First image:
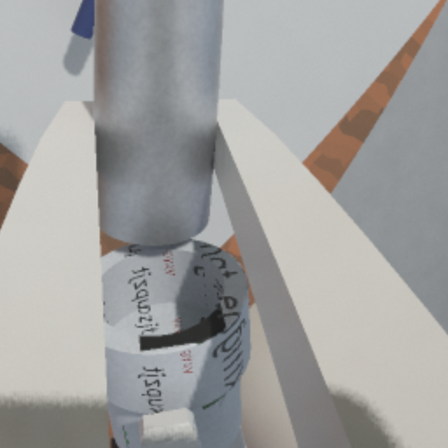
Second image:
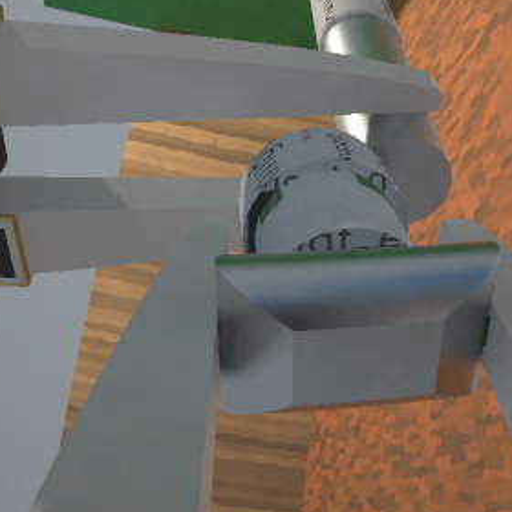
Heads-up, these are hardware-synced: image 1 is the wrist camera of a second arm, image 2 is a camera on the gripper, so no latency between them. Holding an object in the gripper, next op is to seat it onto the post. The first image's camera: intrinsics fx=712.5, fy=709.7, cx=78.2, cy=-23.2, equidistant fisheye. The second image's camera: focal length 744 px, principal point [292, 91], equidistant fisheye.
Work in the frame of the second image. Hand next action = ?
Swing the object's tail end 6.0° to the left and 8.1° away from the viewer, pivoting on its leading end. Move the object 14.5 mm to the right and 3.2 mm away from the viewer. Then guide it straight on.
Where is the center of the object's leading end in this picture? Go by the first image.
[158, 289]
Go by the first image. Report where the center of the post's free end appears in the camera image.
[151, 214]
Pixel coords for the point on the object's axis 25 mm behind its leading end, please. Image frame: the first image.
[173, 399]
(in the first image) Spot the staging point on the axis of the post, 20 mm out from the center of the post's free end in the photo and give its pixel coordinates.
[145, 313]
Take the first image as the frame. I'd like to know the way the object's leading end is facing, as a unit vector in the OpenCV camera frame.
[-0.16, -0.95, -0.27]
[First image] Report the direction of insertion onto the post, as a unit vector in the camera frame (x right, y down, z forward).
[0.00, -0.98, -0.20]
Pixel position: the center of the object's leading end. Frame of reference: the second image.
[314, 197]
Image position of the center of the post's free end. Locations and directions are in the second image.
[400, 183]
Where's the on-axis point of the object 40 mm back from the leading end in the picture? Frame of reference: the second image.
[360, 343]
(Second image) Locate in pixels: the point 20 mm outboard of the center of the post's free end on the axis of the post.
[420, 258]
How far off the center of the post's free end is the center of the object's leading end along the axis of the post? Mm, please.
3.8 mm
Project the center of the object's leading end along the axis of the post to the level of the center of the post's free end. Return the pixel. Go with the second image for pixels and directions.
[313, 184]
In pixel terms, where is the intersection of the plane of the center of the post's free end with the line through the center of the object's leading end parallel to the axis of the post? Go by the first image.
[160, 268]
